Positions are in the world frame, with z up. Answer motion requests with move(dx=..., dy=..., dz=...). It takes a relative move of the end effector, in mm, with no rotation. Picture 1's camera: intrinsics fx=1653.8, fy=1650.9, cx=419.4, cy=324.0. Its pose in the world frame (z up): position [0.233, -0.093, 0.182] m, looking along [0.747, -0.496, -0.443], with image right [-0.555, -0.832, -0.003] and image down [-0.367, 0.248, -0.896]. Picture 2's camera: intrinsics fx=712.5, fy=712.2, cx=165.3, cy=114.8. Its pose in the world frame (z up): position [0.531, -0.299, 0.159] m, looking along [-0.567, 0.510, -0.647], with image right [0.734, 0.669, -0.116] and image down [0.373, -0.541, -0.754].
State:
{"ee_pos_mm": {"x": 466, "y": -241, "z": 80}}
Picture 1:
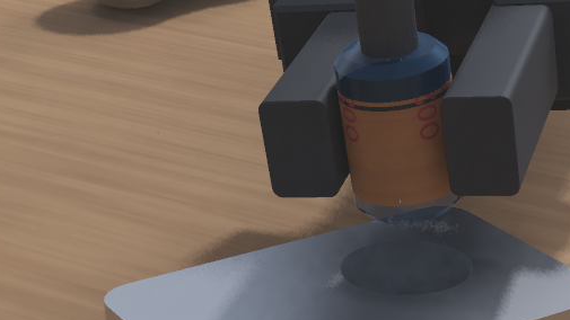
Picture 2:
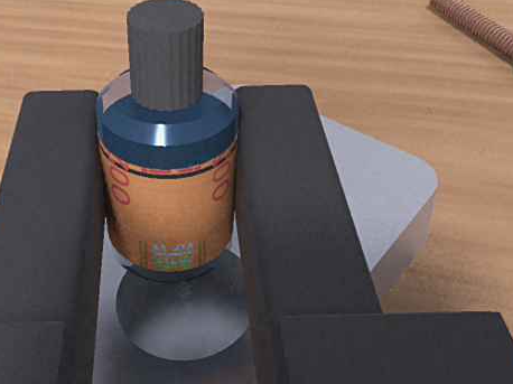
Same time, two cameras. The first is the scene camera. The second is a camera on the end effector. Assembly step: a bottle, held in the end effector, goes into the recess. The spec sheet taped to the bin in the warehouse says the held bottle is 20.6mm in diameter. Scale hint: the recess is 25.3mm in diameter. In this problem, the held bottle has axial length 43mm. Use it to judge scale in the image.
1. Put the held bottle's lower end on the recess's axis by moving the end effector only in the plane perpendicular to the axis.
move(dx=2, dy=0, dz=0)

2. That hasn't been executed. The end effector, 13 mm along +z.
move(dx=0, dy=0, dz=13)
